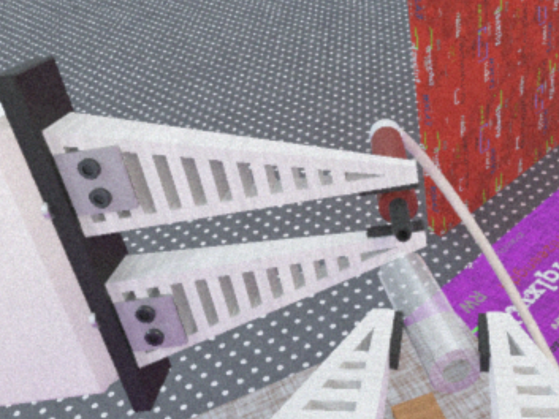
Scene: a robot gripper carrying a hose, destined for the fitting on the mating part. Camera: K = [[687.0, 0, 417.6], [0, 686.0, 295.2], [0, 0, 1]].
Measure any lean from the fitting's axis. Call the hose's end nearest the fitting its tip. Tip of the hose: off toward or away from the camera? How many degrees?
Toward, 6°

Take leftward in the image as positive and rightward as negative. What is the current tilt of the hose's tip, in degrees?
11°

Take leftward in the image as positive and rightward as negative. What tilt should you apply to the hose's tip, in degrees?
-11°

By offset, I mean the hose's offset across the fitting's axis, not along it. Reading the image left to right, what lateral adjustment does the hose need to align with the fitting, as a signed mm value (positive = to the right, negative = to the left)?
+1.9 mm
